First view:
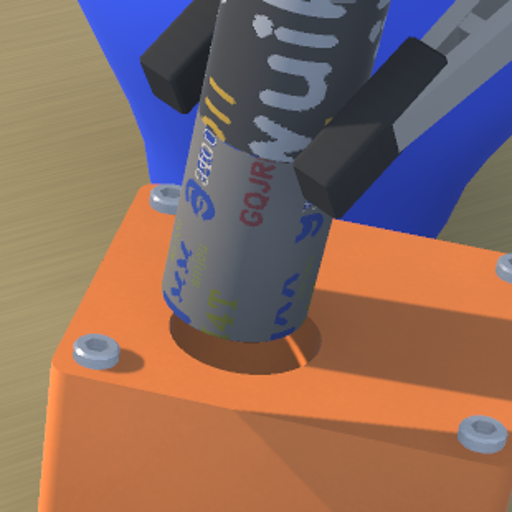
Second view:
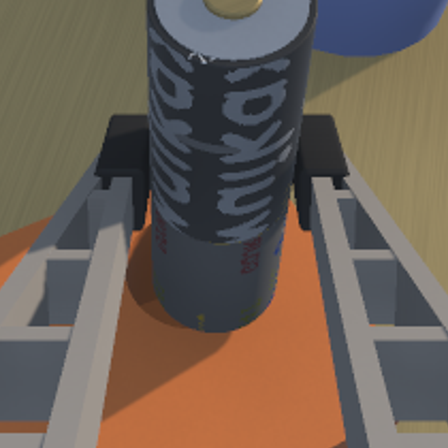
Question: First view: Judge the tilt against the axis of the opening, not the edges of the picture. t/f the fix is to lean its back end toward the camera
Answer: false
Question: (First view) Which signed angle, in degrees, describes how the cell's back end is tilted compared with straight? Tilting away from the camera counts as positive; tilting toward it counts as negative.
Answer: -3°
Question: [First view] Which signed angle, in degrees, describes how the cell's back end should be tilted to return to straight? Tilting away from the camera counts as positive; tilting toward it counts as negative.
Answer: +3°
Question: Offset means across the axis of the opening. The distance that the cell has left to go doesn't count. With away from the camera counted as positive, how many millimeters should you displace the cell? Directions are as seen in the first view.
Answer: -4 mm
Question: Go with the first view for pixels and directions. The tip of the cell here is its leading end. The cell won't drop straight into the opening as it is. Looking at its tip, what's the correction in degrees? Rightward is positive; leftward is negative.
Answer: +4°
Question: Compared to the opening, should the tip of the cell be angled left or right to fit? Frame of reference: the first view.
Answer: Right.
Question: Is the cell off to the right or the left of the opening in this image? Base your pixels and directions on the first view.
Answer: The left
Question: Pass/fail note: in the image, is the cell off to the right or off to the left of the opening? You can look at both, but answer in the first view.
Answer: Off to the left
